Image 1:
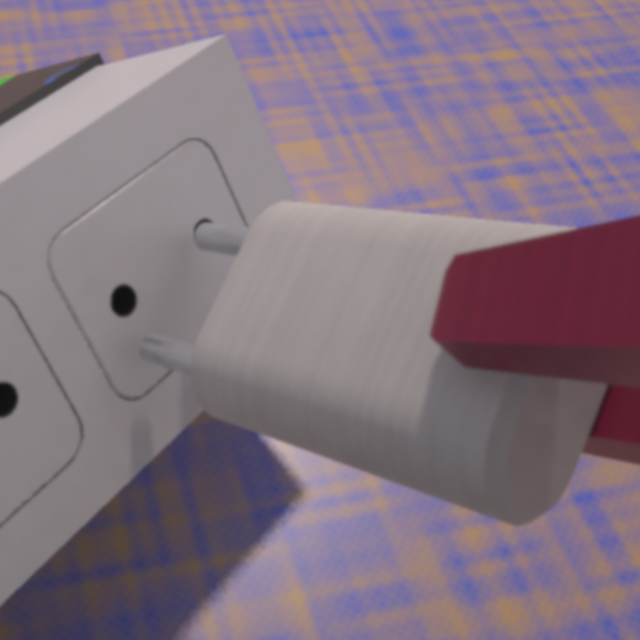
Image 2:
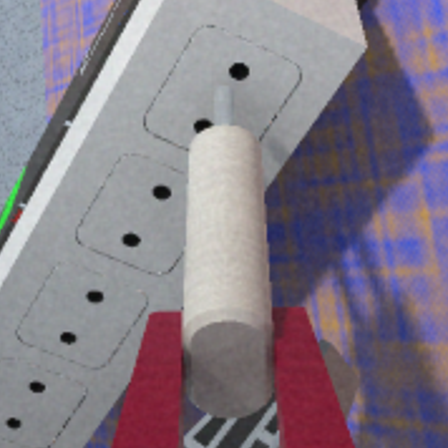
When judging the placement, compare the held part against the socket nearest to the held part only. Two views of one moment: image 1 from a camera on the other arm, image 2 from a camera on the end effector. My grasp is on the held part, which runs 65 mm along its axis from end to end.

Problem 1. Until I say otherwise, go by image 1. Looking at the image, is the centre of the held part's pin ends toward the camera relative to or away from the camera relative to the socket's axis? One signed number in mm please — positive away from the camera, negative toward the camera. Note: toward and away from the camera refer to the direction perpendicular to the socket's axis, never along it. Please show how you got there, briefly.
Image 1: tip at [176, 291], socket at [165, 266]
Image 2: tip at [225, 120], socket at [221, 99]
Let g be the gap along the axis, d the offset away from image 1's camera, and s the offset downward in image 1
s ≈ 3.8 mm
In image 1 it looks 1.6 mm out along the axis: 0.63 g + 0.78 d - 0.02 s = 1.6
In image 2 it looks 4.9 mm out along the axis: 0.58 g - 0.41 d + 0.71 s = 4.9
Solving: g = 3.4 mm, d = -0.6 mm
=> -0.6
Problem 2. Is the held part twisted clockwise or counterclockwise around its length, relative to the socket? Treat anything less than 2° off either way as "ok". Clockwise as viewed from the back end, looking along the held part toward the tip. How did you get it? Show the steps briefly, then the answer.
Across its tip, its midline runs from [142, 360] to [209, 224]
Matched to the socket, that would run from [120, 335] to [228, 250]
So it's rolled about 29° counterclockwise
=> counterclockwise
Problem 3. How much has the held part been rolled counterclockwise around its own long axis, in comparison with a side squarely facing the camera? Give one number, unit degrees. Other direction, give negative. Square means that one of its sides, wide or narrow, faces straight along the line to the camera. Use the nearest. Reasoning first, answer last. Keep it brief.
Across its tip, its midline runs from [142, 360] to [209, 224]
Square to the camera, that would run from [159, 366] to [192, 216]
So it's rolled about 17° clockwise
=> -17
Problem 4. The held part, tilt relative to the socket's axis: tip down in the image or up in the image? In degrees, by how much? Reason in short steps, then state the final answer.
Tip at [176, 291]
30 mm back along its center line: [320, 323]
If it were straight, that would be at [325, 298]
The difference has a component of 24.8 px down in the image
At about 7.84 px/mm, that's 24.8 / 7.84 = 3.2 mm
Its back end leans asin(3.2 / 30) = 6° that way, so its tip points up in the image
=> up, 6°
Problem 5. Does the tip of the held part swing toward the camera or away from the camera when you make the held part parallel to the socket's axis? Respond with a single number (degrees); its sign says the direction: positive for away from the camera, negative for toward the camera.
-1
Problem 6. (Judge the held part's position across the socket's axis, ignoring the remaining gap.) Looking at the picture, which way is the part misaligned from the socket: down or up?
Down
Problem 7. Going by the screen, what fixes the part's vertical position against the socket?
Bring it higher
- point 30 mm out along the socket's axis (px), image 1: [309, 268]
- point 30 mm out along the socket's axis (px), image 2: [217, 181]
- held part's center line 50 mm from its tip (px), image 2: [227, 298]
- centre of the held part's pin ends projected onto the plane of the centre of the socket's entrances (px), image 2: [225, 111]
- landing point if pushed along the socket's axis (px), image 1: [161, 290]
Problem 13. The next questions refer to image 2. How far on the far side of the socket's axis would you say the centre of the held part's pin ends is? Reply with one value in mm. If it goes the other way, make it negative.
3.6
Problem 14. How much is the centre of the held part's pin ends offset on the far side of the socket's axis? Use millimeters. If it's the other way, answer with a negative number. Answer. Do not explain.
3.6
